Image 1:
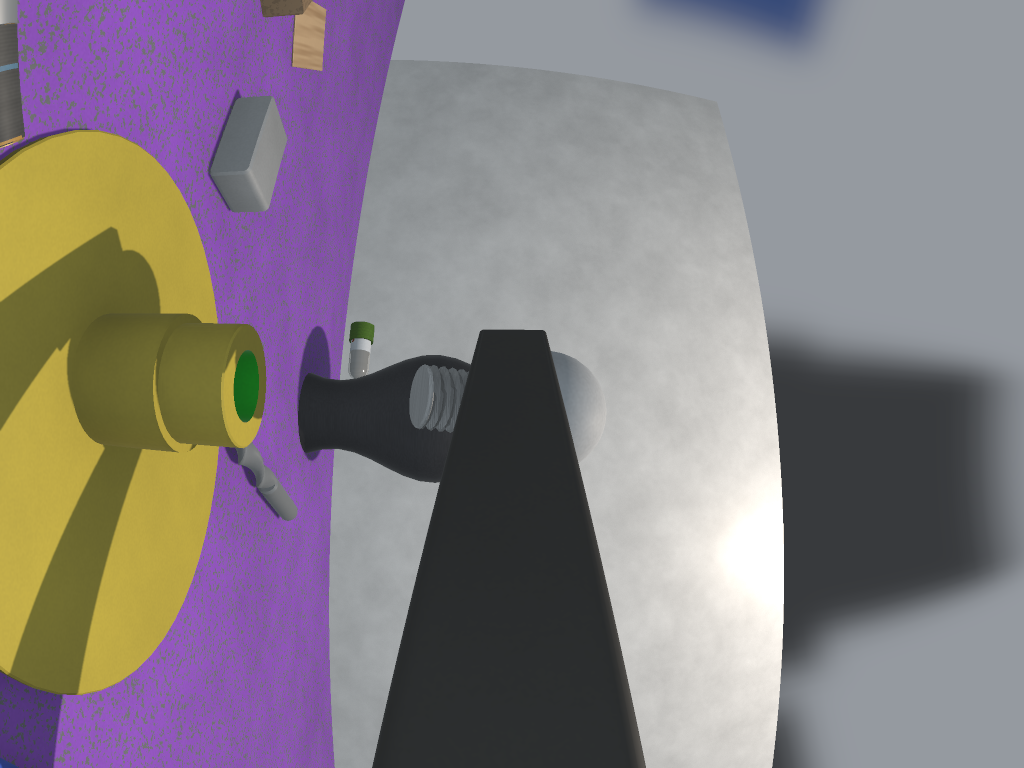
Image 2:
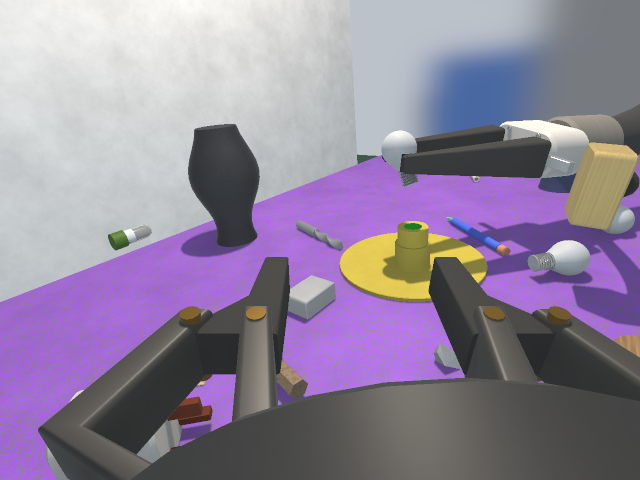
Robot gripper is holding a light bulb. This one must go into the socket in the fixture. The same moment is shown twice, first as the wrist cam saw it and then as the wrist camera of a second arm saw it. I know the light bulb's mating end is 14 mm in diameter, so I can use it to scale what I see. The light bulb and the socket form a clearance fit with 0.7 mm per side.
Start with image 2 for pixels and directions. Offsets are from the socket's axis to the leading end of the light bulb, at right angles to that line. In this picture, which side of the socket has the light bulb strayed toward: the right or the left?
It has strayed toward the left.

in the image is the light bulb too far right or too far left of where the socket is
too far left

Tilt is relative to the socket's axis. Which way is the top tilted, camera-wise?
Away from the camera.

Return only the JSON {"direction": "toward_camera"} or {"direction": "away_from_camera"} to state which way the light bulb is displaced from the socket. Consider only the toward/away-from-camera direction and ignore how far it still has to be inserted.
{"direction": "away_from_camera"}

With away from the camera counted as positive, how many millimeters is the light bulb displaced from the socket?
0.9 mm

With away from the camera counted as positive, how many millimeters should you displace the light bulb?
-0.9 mm

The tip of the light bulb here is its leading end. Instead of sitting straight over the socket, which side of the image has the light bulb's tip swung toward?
Right

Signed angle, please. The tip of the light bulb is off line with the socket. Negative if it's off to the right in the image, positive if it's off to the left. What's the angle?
-19°

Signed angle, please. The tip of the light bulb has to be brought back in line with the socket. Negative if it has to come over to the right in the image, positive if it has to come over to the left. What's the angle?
19°
